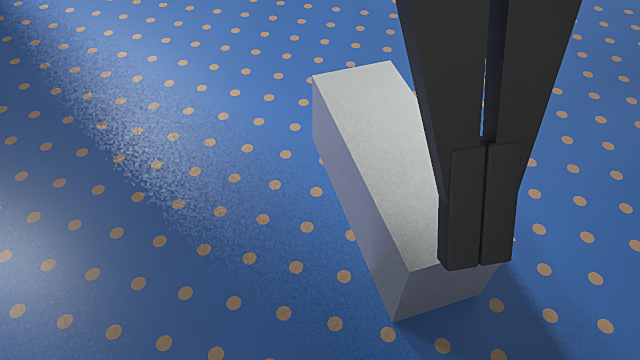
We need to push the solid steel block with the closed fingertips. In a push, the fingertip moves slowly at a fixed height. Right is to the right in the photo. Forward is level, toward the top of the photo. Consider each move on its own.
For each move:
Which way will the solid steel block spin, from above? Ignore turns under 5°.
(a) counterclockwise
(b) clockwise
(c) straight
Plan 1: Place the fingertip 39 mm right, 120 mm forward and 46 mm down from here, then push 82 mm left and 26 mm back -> a
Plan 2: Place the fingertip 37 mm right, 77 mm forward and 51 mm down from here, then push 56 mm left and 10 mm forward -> a
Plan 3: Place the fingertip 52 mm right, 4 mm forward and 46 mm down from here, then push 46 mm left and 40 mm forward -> b
